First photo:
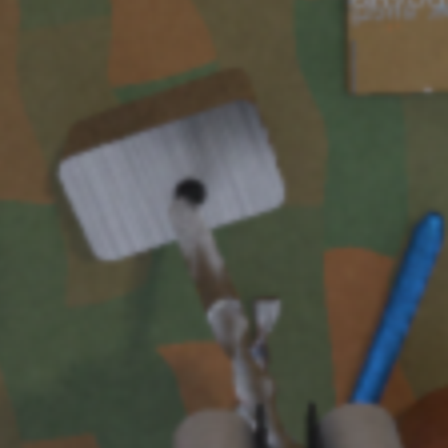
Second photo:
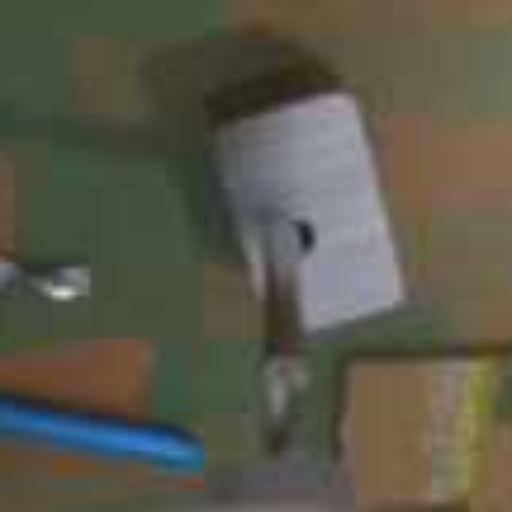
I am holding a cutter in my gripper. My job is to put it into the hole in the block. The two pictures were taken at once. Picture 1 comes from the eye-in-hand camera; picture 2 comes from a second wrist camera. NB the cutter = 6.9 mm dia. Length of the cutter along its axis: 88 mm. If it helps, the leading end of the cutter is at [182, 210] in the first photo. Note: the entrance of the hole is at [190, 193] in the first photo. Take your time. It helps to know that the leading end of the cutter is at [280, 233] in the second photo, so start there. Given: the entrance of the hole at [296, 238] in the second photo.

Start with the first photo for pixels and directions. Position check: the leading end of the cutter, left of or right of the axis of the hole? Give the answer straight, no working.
Left

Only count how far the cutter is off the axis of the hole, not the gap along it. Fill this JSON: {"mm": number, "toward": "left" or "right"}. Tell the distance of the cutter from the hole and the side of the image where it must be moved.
{"mm": 1.8, "toward": "right"}

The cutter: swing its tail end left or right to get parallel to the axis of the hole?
Left

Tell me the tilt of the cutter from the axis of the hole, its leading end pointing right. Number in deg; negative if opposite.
-11

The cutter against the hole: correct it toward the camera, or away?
toward the camera

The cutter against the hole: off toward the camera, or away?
away

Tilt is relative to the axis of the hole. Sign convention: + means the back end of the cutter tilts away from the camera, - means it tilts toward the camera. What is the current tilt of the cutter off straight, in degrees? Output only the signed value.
+5

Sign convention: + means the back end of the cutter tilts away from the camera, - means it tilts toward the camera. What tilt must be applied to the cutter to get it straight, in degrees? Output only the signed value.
-5
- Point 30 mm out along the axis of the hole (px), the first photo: [193, 259]
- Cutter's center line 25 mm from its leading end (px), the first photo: [209, 273]
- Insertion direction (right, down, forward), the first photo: [0.01, -0.54, 0.84]
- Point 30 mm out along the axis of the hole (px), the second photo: [318, 314]
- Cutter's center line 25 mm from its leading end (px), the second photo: [283, 319]
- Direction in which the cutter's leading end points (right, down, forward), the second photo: [0.08, -0.69, 0.72]
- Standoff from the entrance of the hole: 0.0017 m
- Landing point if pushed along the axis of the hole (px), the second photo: [279, 229]
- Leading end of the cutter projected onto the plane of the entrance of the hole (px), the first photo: [182, 207]
